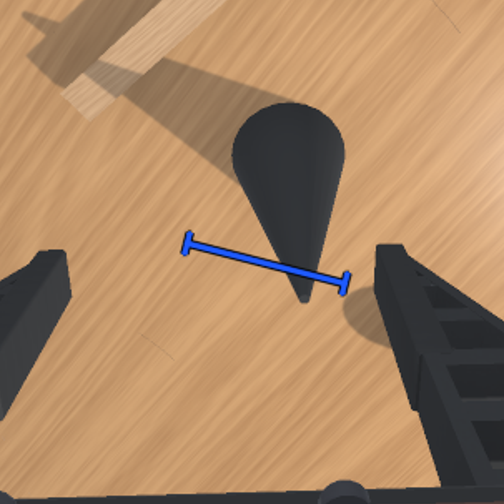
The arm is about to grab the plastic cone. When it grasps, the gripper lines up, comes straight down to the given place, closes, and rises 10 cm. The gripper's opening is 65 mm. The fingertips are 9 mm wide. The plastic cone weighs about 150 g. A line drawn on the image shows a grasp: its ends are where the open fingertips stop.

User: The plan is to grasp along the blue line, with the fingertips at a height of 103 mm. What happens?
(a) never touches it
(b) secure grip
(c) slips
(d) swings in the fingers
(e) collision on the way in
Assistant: b
